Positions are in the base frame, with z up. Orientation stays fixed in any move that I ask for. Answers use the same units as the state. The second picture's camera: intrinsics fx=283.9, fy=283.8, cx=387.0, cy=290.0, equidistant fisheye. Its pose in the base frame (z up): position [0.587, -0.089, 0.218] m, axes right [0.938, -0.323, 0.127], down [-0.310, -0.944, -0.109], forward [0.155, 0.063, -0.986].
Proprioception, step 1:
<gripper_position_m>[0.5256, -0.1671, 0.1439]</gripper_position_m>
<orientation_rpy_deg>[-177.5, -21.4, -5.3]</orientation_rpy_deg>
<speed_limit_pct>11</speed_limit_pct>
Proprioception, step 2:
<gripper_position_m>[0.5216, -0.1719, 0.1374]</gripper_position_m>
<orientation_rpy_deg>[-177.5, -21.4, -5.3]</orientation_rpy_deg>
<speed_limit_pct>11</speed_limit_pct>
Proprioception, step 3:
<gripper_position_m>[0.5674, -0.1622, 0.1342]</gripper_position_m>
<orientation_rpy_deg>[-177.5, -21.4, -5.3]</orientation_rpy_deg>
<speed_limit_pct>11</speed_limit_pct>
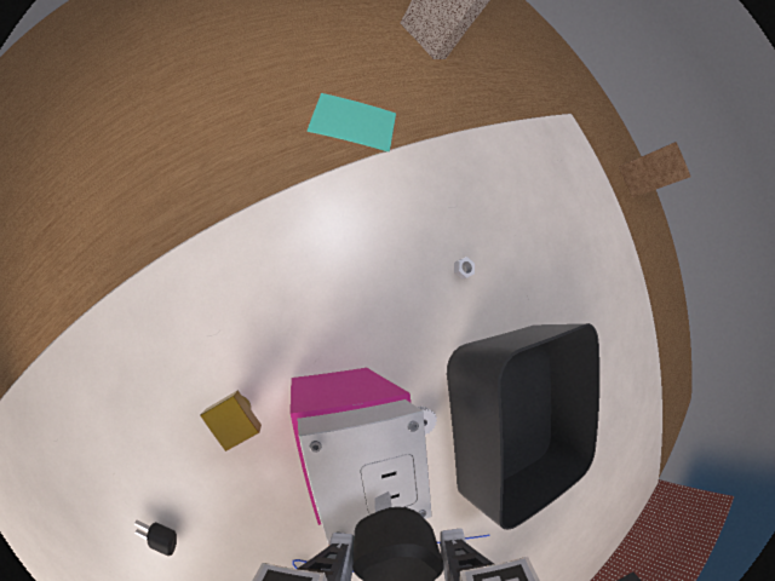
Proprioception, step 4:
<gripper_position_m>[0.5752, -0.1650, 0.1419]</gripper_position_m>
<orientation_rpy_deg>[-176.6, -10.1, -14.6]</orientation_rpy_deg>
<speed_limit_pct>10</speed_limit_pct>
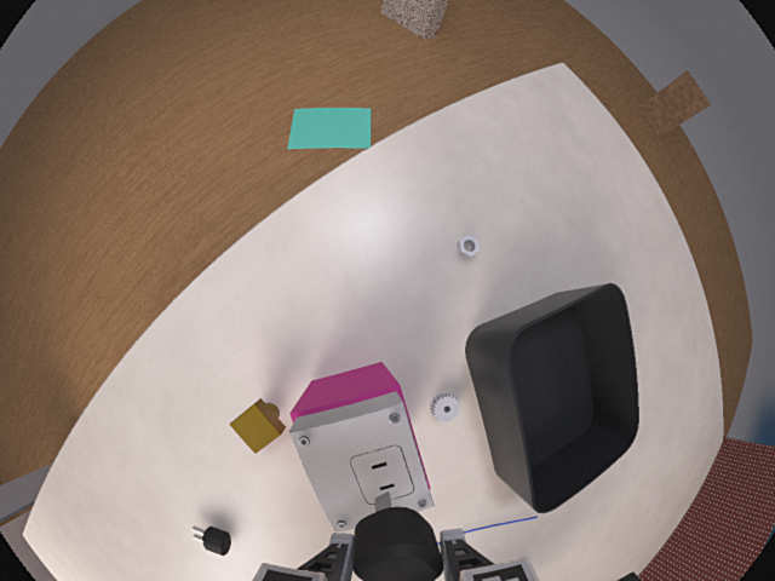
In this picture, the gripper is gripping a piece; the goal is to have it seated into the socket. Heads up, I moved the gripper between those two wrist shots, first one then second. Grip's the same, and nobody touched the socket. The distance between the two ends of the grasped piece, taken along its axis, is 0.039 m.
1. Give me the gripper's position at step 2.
[0.5216, -0.1719, 0.1374]

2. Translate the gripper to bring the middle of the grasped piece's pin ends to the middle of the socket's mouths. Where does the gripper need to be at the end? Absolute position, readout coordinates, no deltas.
[0.5755, -0.1606, 0.1249]

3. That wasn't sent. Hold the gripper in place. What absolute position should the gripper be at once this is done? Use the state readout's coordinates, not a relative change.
[0.5752, -0.1650, 0.1419]
